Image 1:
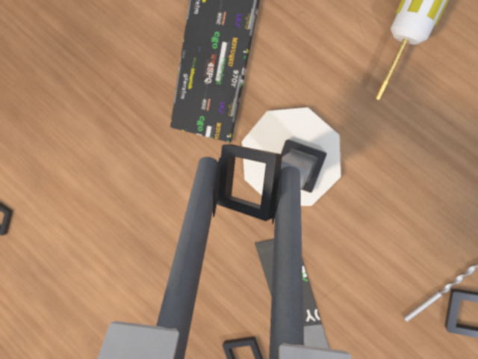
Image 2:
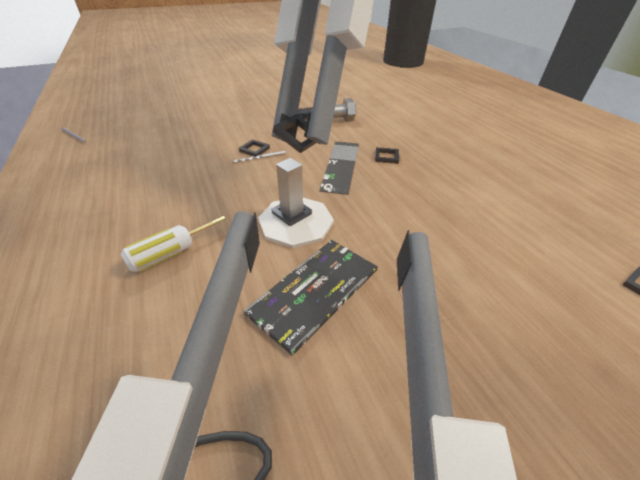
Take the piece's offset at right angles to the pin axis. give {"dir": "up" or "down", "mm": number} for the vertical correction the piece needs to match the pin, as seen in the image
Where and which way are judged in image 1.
{"dir": "down", "mm": 3.5}
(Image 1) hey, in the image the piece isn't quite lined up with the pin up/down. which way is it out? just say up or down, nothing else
up
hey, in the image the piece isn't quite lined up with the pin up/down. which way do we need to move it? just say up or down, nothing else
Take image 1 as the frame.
down
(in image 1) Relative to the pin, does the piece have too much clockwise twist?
No.
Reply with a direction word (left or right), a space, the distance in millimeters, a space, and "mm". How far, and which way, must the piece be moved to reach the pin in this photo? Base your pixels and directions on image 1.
right 10.7 mm
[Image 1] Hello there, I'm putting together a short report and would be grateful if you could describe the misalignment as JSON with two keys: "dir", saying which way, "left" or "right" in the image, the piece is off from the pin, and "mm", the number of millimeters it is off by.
{"dir": "left", "mm": 10.7}
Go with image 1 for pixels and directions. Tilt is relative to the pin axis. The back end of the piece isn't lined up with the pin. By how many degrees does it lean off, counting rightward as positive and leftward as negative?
-20°
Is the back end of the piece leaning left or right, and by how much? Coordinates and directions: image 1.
Left, 20°
